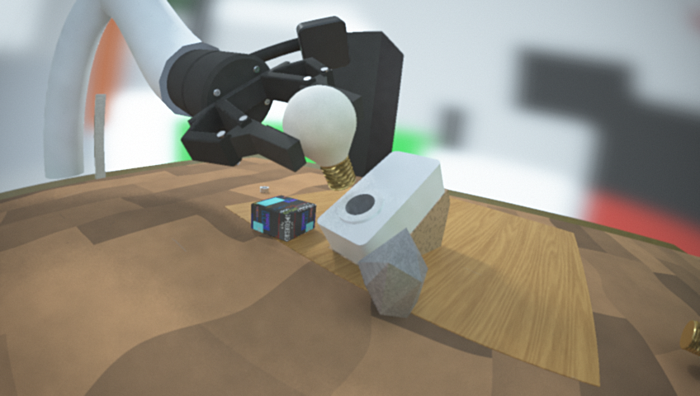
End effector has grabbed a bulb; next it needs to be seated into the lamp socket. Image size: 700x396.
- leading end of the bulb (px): (342, 182)
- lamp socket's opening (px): (360, 204)
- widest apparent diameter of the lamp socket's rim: 31 px
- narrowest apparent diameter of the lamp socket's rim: 19 px
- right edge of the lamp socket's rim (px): (374, 198)
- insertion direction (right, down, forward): [0.30, 0.74, 0.60]
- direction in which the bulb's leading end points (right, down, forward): [0.28, 0.77, 0.58]
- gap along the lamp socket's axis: 15 mm
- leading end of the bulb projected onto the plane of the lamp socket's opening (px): (350, 202)
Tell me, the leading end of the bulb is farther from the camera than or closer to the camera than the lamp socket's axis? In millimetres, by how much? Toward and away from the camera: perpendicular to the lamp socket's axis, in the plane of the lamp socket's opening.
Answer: 5 mm farther
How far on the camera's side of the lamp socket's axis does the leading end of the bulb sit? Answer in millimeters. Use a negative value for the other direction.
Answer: -5
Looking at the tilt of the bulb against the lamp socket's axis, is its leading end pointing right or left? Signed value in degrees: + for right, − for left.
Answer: -1.7
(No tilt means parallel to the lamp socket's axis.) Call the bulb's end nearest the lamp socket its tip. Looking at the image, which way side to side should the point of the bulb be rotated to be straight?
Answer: Right
